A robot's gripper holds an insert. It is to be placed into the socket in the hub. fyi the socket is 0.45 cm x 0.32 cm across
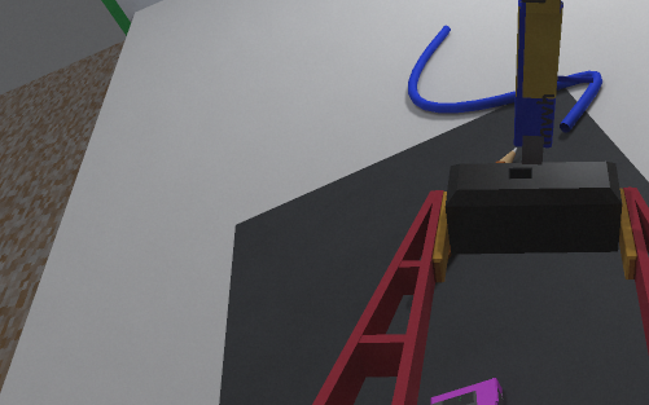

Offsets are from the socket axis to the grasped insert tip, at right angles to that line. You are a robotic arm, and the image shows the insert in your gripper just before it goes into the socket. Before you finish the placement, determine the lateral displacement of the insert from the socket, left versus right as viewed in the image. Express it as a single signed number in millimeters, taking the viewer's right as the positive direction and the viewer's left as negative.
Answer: +2 mm
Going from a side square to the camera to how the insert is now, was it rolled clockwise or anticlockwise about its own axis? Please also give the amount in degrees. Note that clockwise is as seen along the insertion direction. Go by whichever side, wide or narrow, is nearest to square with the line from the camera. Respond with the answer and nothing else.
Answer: Anticlockwise, 1°
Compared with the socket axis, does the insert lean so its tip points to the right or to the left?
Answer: Left
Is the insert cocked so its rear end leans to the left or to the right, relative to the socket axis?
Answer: Right
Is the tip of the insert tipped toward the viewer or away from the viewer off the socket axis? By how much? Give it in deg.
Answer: Away, 5°
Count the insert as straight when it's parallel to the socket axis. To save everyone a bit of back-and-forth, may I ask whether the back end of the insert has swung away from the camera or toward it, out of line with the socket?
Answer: Toward
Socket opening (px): [520, 173]
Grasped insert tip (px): [531, 159]
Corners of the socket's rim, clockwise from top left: [509, 168], [531, 168], [531, 177], [509, 178]
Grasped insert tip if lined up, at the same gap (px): [519, 157]
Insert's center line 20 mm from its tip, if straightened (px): [530, 74]
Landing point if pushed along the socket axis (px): [532, 175]
